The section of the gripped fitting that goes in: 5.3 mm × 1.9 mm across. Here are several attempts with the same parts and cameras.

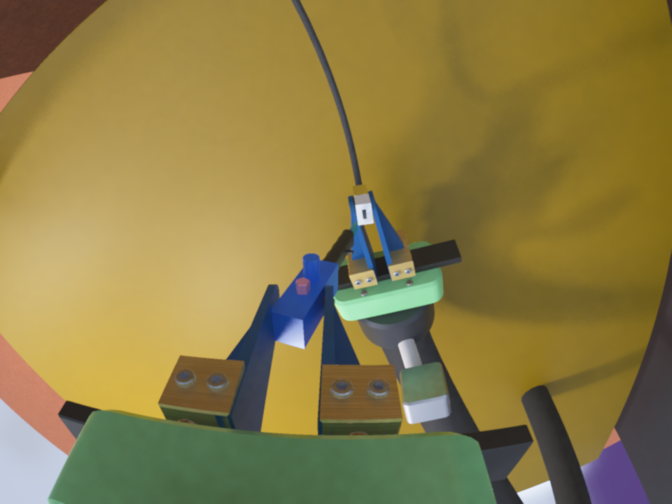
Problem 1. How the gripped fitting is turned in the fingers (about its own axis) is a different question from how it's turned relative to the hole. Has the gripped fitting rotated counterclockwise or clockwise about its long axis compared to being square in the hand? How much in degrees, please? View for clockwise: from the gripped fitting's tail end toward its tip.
0 degrees

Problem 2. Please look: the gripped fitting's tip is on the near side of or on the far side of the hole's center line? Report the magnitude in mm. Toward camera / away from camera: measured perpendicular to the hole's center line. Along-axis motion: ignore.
4 mm to the far side

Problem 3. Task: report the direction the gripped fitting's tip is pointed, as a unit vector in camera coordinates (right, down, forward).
[0.32, -0.48, 0.82]

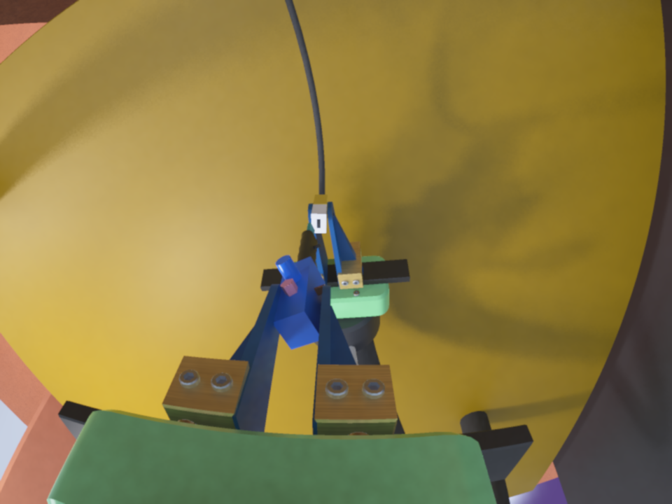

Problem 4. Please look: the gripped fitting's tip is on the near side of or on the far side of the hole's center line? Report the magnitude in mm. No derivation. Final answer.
2 mm to the near side

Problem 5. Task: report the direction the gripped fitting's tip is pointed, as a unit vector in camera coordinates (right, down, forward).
[-0.01, -0.48, 0.88]

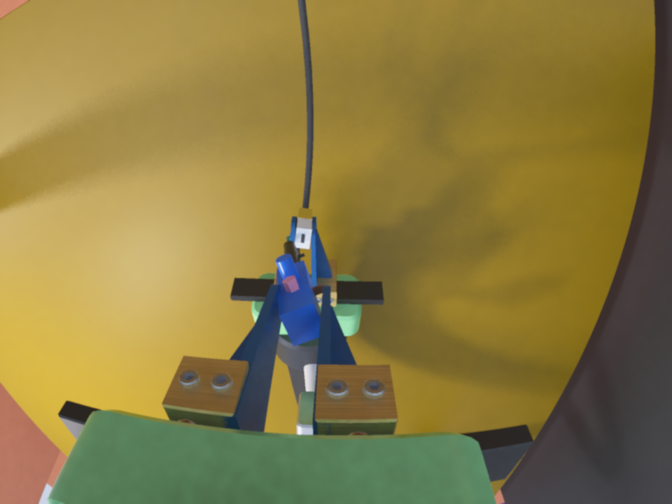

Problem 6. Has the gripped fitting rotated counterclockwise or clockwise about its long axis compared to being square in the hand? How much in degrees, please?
19 degrees counterclockwise

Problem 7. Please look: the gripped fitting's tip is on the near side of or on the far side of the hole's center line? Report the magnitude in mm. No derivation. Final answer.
2 mm to the far side

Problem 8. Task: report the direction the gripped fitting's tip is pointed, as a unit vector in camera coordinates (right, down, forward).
[-0.17, -0.36, 0.92]

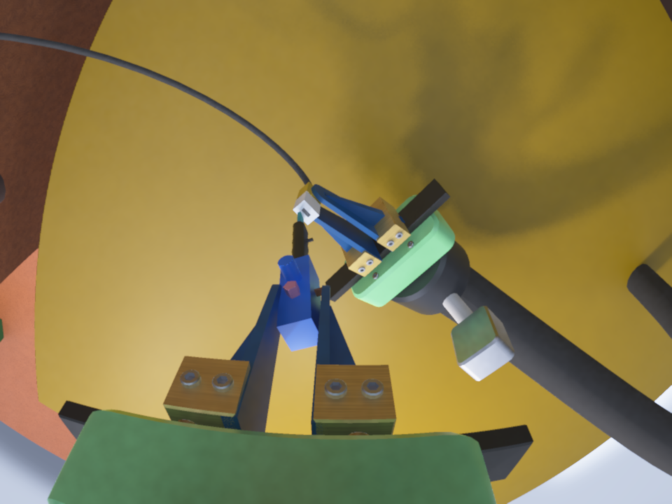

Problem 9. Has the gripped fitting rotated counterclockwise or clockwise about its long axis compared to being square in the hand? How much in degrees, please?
17 degrees counterclockwise

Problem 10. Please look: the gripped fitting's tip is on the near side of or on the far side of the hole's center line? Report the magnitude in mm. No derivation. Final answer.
2 mm to the far side

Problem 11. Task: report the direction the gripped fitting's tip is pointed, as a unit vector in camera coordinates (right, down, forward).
[-0.08, -0.56, 0.82]

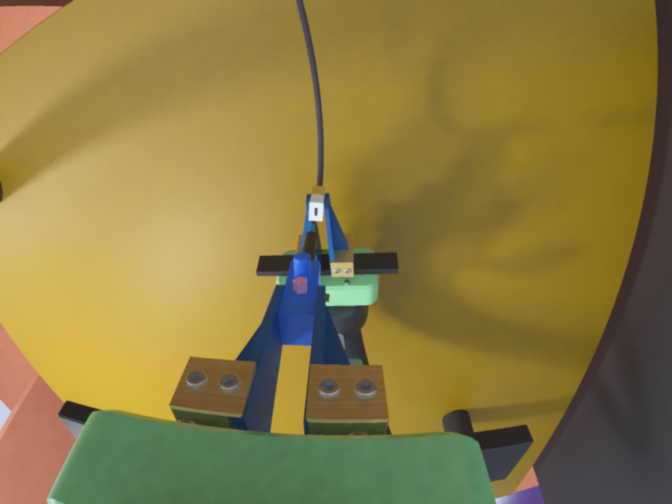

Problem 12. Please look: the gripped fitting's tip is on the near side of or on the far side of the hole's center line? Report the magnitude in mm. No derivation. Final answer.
0 mm

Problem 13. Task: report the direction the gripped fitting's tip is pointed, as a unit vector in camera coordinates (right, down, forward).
[0.00, -0.46, 0.89]
